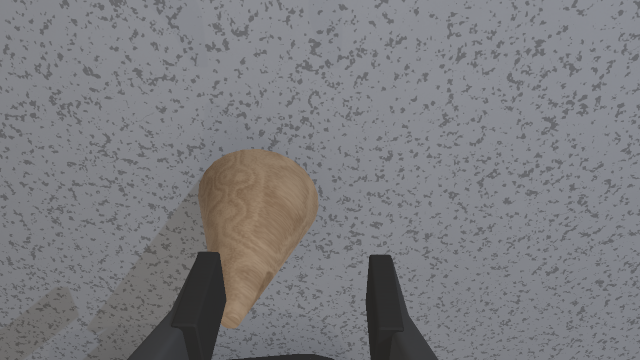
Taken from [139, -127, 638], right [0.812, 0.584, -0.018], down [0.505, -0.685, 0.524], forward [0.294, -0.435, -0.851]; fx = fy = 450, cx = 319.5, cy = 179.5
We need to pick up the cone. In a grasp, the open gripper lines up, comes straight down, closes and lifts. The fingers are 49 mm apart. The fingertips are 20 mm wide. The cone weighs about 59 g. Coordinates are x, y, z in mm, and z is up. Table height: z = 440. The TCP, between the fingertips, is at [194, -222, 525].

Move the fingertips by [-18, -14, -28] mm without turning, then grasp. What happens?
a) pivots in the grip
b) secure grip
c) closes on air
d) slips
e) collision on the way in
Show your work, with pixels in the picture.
Open fingertips: [179, 228] and [303, 230]
Their height above the table: 57 mm
Way in: clear.
Between the pads: nothing. They close 4 mm to the side of it.
Answer: c
